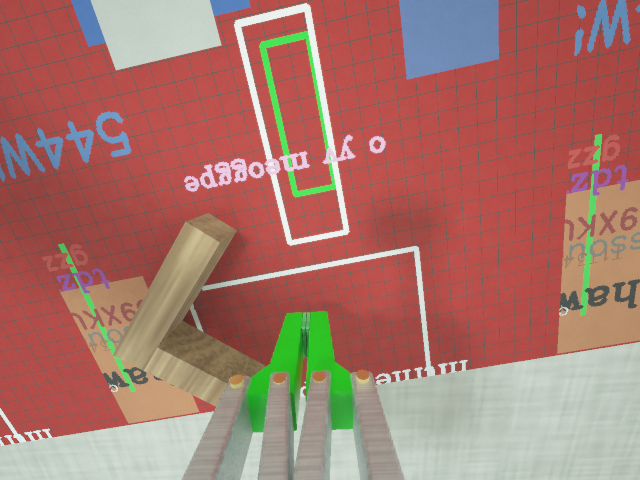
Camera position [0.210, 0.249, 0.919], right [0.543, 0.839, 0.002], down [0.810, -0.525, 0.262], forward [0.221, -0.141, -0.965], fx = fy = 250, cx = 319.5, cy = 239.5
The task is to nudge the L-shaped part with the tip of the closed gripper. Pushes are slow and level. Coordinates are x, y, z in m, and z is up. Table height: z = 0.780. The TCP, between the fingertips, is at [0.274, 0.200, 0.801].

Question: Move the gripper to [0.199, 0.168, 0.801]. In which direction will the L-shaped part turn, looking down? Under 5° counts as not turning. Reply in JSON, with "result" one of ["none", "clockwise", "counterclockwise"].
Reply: {"result": "counterclockwise"}

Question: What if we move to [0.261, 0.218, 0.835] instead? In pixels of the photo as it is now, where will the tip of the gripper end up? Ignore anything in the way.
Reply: [324, 331]
